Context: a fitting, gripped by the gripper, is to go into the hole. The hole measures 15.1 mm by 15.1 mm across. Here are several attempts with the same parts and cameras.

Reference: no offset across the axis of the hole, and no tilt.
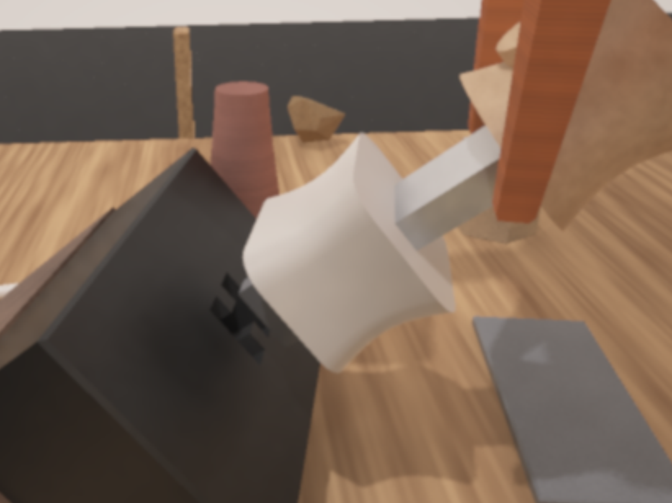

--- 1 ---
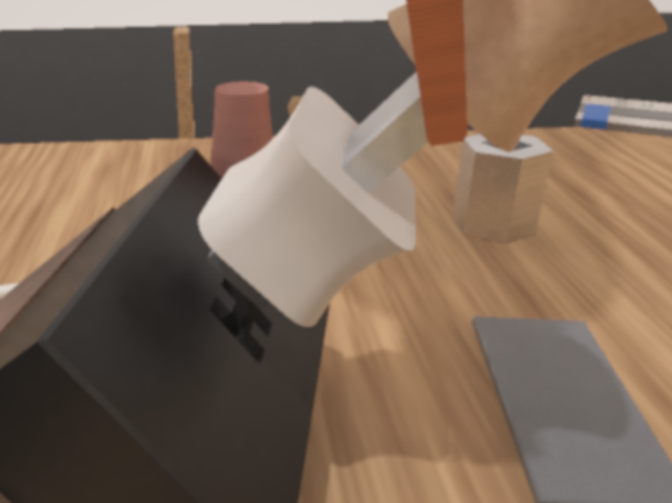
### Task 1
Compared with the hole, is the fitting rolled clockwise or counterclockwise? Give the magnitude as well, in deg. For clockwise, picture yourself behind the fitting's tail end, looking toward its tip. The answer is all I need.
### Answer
0°
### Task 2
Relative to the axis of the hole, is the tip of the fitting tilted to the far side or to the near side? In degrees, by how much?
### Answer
4° to the far side
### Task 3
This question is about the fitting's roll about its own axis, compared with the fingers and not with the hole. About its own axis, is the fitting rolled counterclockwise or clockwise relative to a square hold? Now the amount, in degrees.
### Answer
0°
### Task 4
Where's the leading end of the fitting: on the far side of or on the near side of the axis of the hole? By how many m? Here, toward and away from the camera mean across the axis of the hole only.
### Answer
0.0000 m
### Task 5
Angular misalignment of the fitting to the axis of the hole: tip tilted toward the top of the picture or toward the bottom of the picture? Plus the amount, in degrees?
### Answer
7° down
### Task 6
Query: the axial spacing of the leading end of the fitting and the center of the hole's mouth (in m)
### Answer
0.0057

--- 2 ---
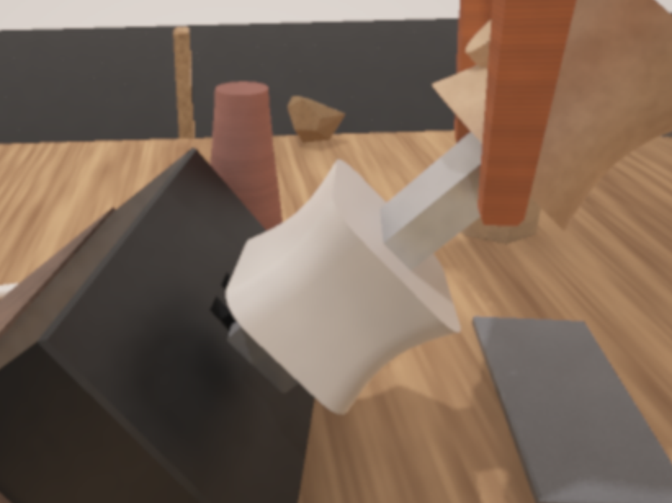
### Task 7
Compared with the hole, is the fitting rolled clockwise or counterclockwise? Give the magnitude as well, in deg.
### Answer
3° clockwise
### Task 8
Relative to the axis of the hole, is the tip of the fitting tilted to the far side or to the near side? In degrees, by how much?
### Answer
3° to the near side
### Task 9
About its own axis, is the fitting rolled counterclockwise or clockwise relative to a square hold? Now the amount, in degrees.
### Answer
0°
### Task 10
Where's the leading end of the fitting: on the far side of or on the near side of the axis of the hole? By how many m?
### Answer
0.0101 m to the near side
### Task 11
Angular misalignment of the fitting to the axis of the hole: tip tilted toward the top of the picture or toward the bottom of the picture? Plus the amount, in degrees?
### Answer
8° down
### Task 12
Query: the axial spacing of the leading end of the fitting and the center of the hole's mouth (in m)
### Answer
0.0052

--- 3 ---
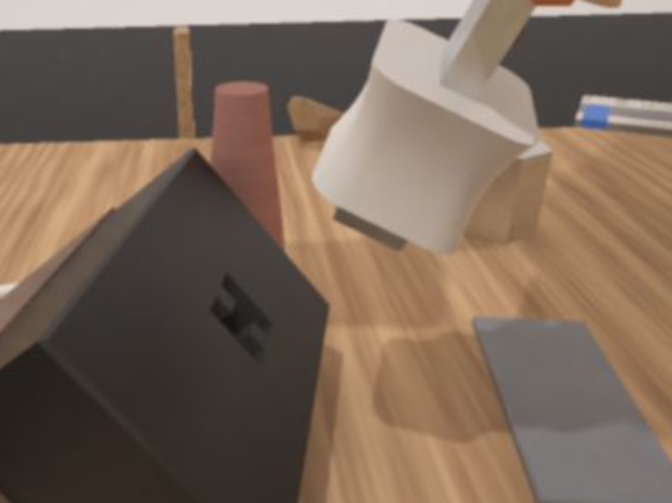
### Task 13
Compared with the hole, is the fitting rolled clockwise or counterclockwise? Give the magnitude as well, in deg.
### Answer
0°
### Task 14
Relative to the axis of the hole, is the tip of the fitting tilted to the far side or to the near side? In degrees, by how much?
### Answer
17° to the far side
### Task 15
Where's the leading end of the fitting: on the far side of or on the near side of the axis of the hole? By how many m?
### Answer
0.0111 m to the far side
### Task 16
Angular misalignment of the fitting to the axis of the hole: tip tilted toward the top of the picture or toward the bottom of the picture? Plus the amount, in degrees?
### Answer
22° down
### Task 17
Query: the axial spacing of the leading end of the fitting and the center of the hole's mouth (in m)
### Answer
0.0296

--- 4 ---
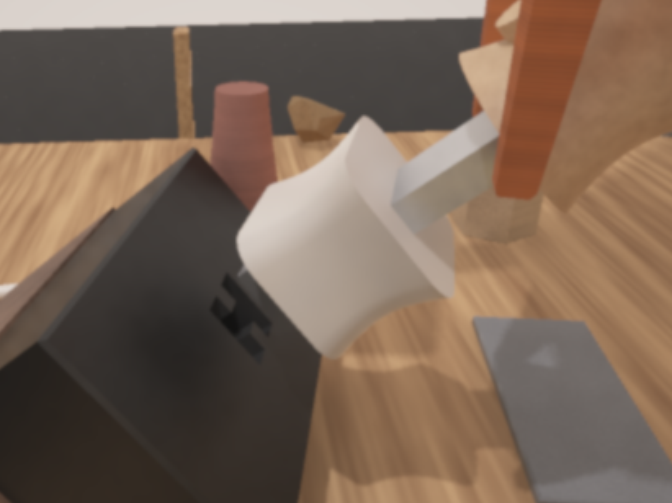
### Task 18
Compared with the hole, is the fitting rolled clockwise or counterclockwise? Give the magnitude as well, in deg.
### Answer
3° clockwise
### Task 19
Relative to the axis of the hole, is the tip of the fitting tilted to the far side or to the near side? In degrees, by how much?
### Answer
3° to the far side
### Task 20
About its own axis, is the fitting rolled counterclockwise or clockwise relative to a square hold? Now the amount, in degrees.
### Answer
0°
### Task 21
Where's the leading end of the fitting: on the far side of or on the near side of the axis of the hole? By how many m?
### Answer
0.0007 m to the near side
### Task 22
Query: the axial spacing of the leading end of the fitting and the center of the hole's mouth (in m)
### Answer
0.0086

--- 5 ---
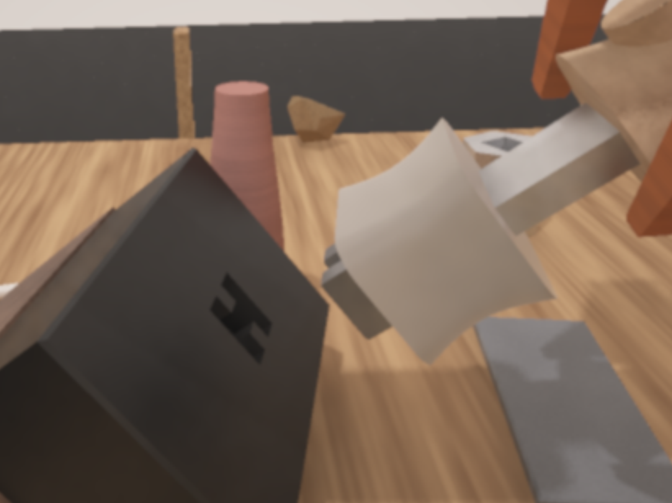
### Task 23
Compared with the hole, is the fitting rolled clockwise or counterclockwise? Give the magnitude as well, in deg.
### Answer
1° counterclockwise
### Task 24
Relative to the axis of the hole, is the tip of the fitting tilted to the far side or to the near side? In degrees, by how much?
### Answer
2° to the near side
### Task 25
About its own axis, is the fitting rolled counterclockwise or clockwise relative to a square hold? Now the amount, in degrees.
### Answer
22° clockwise
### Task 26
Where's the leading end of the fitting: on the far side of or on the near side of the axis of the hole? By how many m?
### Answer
0.0026 m to the far side
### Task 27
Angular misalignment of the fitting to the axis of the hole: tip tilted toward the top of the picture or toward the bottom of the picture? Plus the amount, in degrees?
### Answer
1° down
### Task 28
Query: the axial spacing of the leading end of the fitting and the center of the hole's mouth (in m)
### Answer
0.0198

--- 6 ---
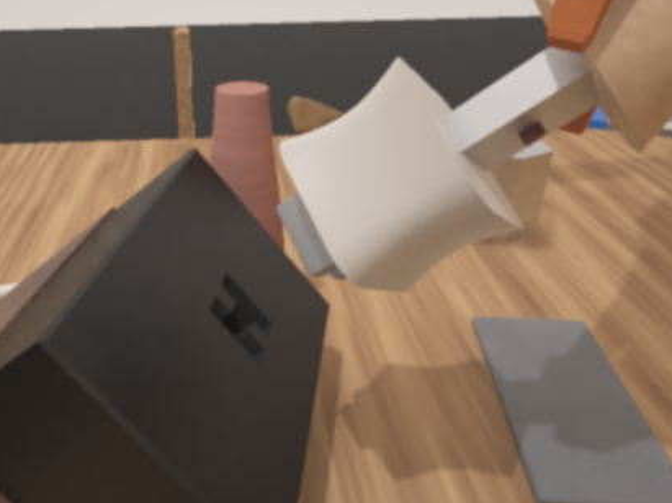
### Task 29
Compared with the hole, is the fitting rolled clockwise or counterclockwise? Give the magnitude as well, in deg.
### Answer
37° clockwise
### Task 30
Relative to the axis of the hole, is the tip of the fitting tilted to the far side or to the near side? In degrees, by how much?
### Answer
1° to the near side
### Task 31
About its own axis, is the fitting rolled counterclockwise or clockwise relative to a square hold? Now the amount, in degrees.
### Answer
1° clockwise
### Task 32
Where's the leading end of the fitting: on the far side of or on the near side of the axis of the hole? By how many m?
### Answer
0.0025 m to the near side
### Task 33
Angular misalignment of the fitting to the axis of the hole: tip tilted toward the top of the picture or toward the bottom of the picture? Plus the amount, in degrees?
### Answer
1° up
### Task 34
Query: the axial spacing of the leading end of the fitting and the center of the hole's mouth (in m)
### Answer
0.0211

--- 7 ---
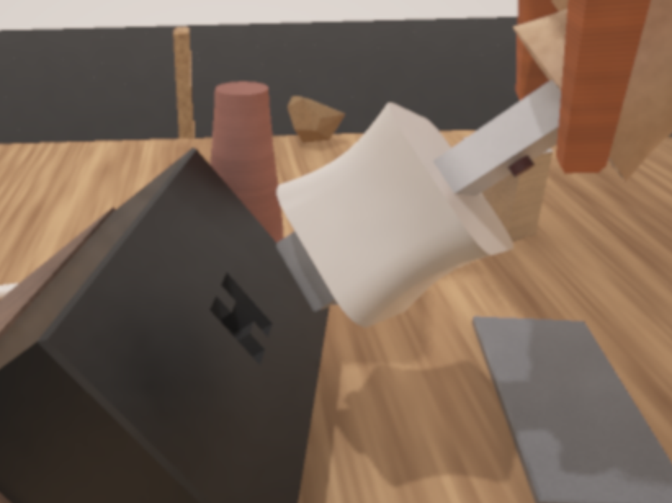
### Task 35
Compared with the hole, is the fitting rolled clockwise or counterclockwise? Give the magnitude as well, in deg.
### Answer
29° clockwise
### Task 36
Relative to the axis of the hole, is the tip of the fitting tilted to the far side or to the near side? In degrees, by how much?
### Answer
1° to the far side
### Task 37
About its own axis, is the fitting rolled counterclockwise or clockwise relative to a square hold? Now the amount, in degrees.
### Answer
29° clockwise
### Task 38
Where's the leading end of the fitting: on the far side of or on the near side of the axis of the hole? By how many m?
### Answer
0.0001 m to the far side
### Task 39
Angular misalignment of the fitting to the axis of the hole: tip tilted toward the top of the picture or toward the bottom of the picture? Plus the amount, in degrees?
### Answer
1° down
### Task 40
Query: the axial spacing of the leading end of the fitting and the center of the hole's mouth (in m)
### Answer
0.0169
